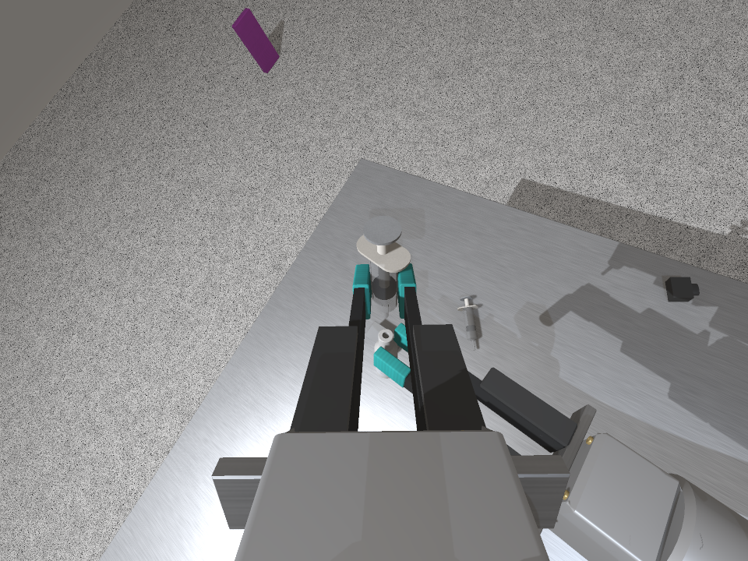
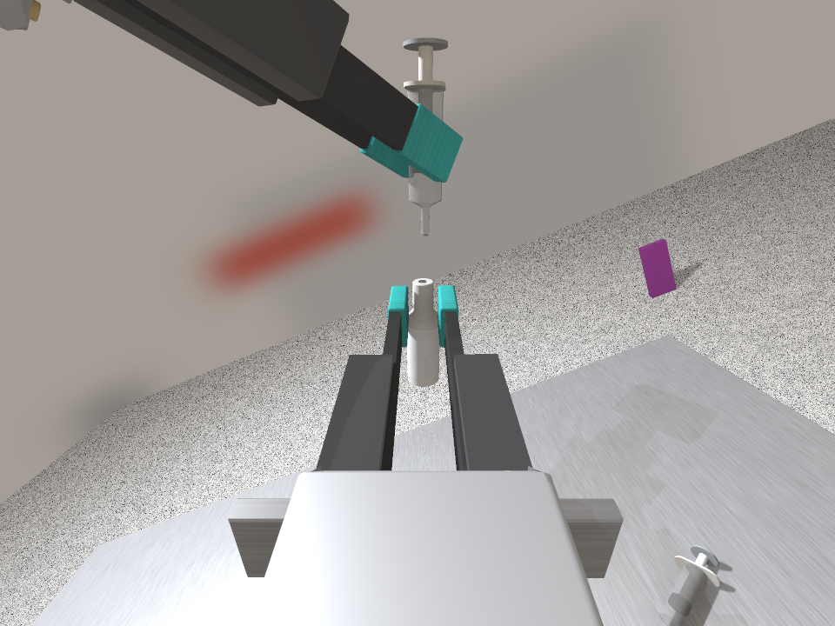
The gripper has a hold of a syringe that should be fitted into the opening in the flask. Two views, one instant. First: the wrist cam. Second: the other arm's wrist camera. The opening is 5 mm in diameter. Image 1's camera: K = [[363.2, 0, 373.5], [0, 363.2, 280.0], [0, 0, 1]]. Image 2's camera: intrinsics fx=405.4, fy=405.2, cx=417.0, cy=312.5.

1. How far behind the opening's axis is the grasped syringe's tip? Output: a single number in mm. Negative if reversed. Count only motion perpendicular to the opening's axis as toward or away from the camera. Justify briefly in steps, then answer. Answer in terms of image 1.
Image 1: tip at (385, 316), opening at (385, 335)
Image 2: tip at (425, 235), opening at (423, 281)
Let g be the gap along the axis, d the offset away from image 1's camera, and s the offset to the right in image 1
s ≈ 0.0 mm
In image 1 it looks 12.1 mm out along the axis: 0.47 g + 0.88 d = 12.1
In image 2 it looks 22.3 mm out along the axis: 0.94 g + 0.21 d - 0.26 s = 22.3
Solving: g = 23.4 mm, d = 1.2 mm
Answer: +1.2
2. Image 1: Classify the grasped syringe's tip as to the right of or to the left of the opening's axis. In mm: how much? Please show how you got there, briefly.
Tip at (385, 316), opening at (385, 335)
Gap along the axis ≈ 23.4 mm
Pushed straight in, it lands at (385, 333)
Its miss has a component of 0.0 px to the right
Scale that way ≈ 1.44 px/mm
Offset = 0.0 / 1.44 = 0.0 mm
Answer: 0.0 mm
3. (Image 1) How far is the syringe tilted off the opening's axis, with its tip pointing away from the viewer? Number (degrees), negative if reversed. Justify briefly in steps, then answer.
Tip at (385, 316)
50 mm back along its center line: (383, 267)
If it were straight, that would be at (384, 268)
The difference has a component of 0.7 px away from the viewer
At about 1.47 px/mm, that's 0.7 / 1.47 = 0.5 mm
Its back end leans asin(0.5 / 50) = 1° that way, so its tip points toward the viewer
Answer: -1
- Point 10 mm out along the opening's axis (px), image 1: (385, 328)
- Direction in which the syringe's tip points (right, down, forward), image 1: [0.04, 0.60, 0.80]
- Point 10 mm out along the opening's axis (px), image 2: (423, 262)
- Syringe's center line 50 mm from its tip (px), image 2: (425, 120)
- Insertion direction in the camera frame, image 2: [0.01, 0.91, 0.41]
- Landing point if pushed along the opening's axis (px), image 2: (425, 280)
